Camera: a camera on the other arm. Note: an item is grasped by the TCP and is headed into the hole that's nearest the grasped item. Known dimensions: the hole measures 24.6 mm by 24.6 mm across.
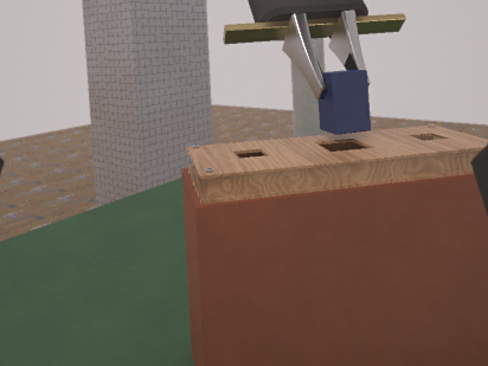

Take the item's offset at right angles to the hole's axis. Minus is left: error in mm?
1 mm
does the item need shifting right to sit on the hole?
no
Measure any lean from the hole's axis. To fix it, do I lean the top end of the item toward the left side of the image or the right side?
Right side
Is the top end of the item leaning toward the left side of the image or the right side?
Left side
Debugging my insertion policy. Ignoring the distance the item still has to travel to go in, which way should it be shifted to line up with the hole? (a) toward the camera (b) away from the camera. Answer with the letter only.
a
